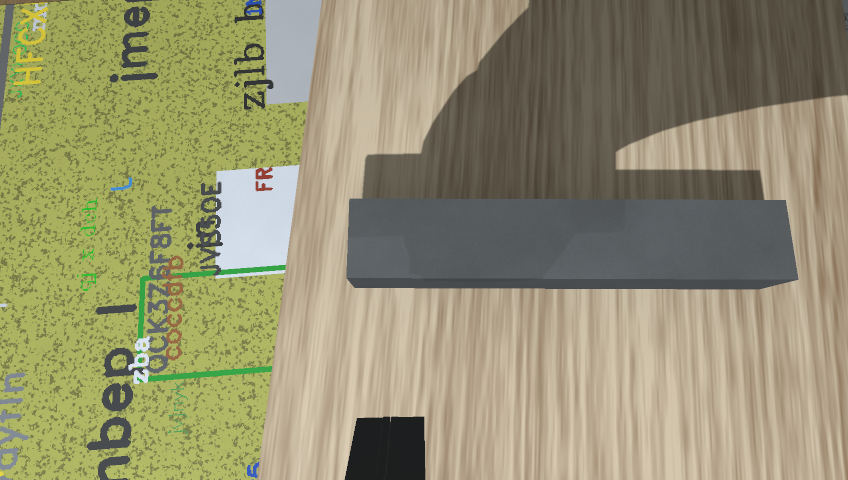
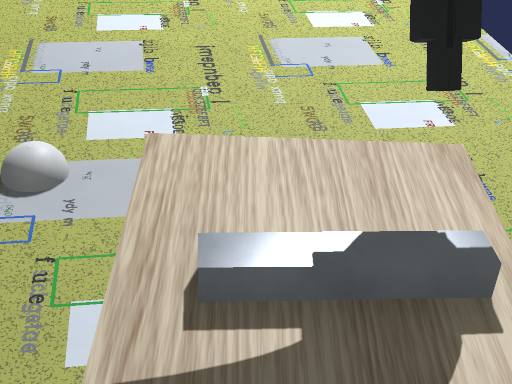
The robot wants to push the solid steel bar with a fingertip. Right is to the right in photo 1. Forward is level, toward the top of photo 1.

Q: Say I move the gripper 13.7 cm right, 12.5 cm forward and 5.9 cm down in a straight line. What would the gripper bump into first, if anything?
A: Nothing
